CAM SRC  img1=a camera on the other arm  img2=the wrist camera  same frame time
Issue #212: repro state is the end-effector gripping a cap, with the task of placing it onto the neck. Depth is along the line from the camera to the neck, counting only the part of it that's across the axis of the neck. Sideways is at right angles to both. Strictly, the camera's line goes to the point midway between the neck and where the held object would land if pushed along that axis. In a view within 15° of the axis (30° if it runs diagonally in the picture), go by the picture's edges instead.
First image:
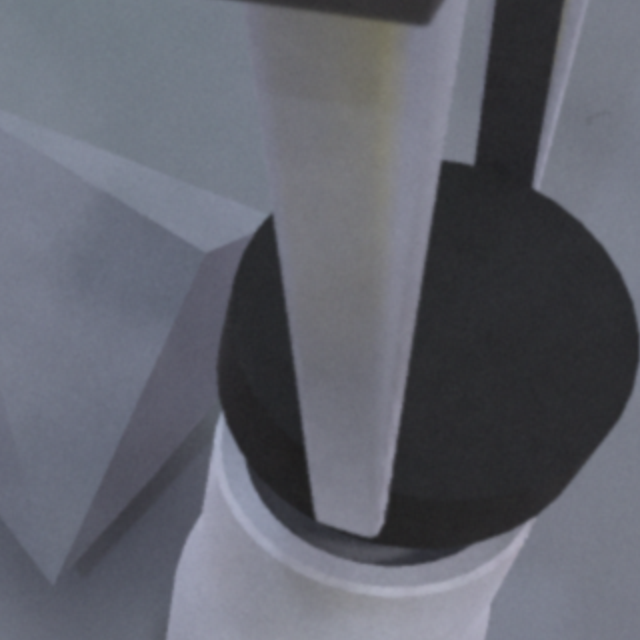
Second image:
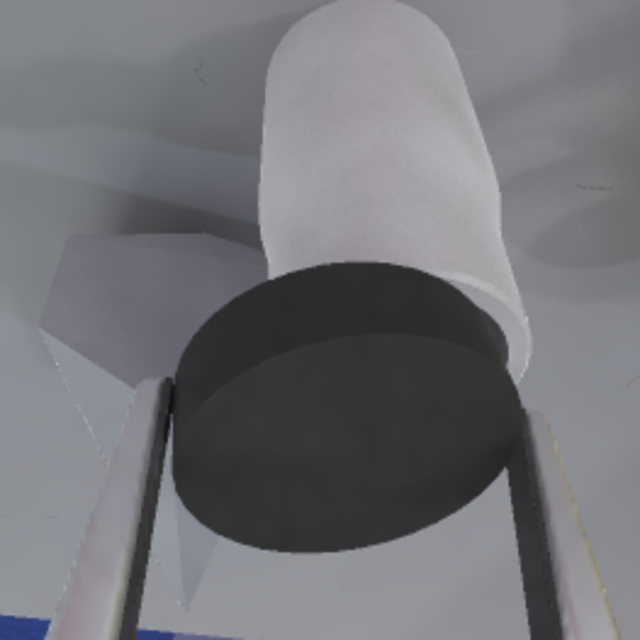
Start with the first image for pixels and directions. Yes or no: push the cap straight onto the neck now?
No. Swing the cap's back end 4° to the left and 7° further from the camera, pivoting on its leading end. Shift the cap 8 mm nearer to the camera. Then guide it straight on.
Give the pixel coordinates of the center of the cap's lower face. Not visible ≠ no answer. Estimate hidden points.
(404, 380)
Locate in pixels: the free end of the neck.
(378, 452)
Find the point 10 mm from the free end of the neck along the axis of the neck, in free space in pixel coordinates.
(398, 394)
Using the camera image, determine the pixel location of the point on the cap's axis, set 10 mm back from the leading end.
(428, 327)
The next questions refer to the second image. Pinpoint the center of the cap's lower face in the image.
(337, 384)
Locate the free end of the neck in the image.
(399, 367)
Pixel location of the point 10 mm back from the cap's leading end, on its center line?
(350, 448)
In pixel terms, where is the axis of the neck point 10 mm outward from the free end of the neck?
(408, 432)
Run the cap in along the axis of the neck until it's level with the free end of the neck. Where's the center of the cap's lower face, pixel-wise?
(336, 367)
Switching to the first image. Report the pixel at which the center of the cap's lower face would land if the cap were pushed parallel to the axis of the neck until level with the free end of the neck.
(398, 395)
